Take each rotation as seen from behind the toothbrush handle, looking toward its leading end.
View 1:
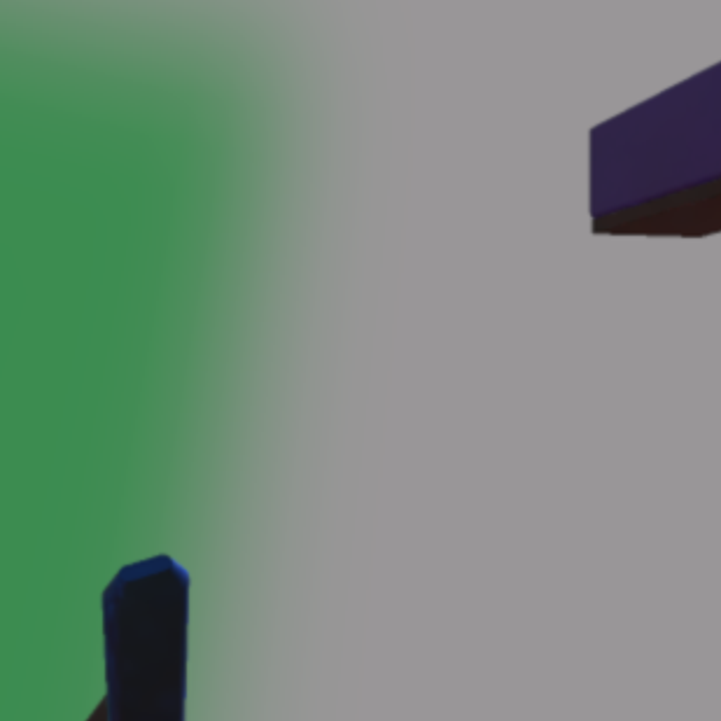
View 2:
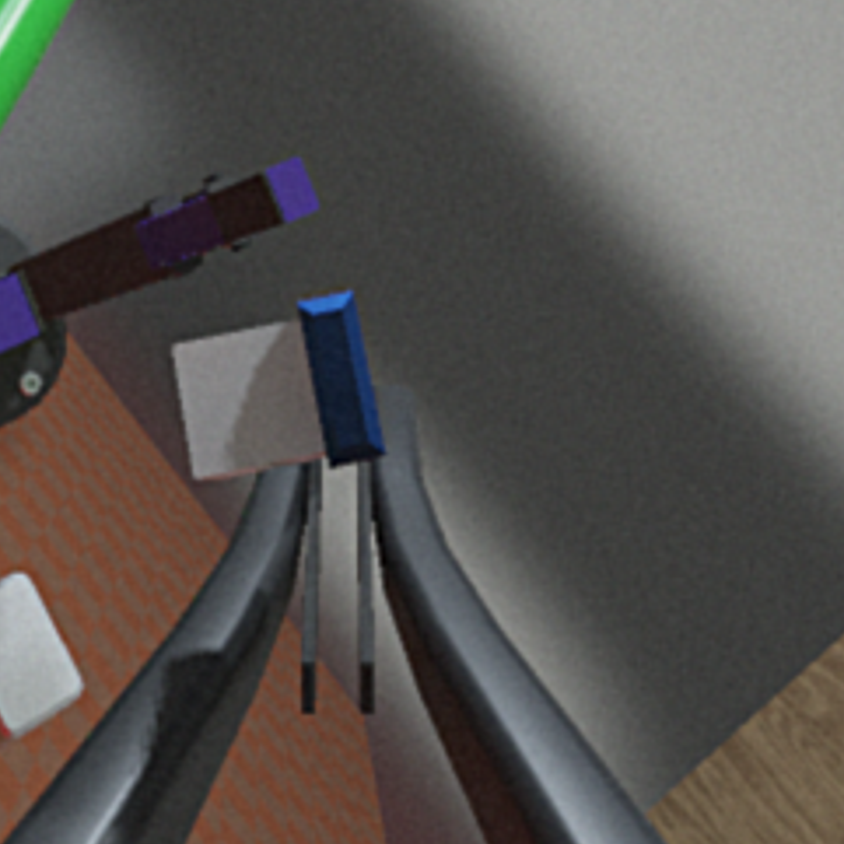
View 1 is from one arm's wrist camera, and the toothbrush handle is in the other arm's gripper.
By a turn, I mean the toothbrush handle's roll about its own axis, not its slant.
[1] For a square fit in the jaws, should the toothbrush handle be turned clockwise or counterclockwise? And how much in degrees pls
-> 12° clockwise

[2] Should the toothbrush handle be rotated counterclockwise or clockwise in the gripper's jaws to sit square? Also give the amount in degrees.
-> 12° clockwise
